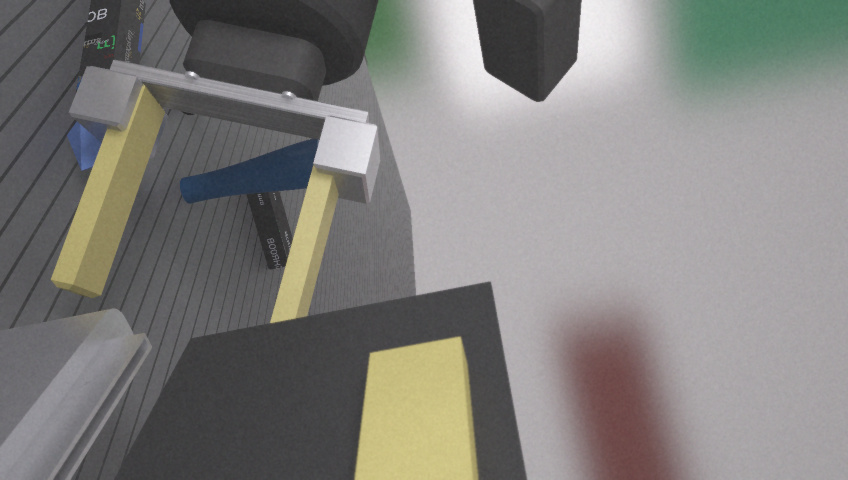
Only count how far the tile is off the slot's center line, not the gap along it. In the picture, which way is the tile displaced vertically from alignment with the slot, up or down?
Down
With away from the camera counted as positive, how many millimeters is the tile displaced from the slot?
-5.0 mm
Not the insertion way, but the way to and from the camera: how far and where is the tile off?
5.0 mm too close to the camera
